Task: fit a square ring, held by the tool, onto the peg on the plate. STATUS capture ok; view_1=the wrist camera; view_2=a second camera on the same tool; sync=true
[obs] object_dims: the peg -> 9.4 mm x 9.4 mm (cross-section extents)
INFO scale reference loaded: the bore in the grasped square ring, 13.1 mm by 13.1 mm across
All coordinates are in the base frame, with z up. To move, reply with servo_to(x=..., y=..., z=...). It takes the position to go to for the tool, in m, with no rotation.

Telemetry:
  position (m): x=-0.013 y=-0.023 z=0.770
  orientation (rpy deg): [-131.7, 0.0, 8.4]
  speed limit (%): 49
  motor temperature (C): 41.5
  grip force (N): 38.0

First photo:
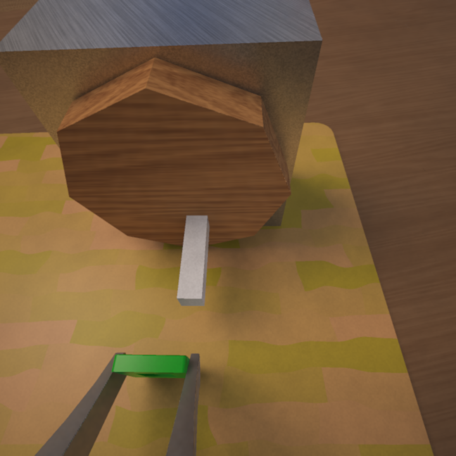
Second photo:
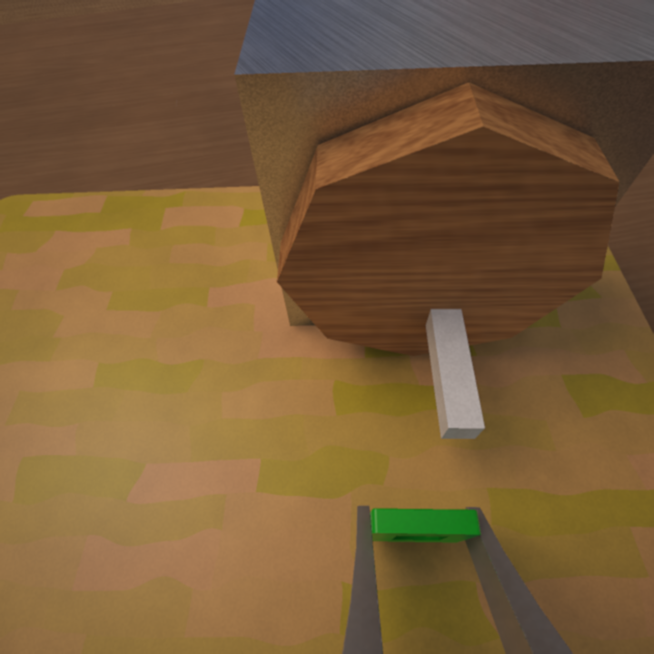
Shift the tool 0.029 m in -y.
servo_to(x=-0.013, y=-0.052, z=0.770)
